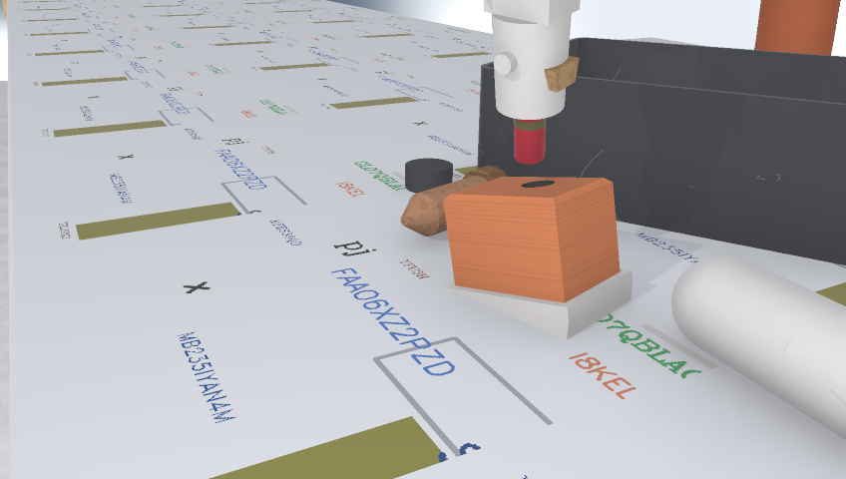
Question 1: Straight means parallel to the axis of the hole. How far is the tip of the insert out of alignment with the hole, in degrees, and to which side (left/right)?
6.1 degrees, left

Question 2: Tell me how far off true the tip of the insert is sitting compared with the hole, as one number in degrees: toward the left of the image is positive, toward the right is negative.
6.1°

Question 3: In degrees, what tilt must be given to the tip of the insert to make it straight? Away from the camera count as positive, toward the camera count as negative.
-21.0°

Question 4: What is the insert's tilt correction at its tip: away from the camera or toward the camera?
The tip needs 21.0° toward the camera.

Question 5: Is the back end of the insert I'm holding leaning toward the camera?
Yes.

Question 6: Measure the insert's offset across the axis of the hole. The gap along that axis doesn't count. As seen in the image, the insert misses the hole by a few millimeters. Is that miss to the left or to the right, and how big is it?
To the left, 1.8 mm

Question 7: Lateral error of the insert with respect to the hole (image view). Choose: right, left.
Left

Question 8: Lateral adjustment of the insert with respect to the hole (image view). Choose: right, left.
Right
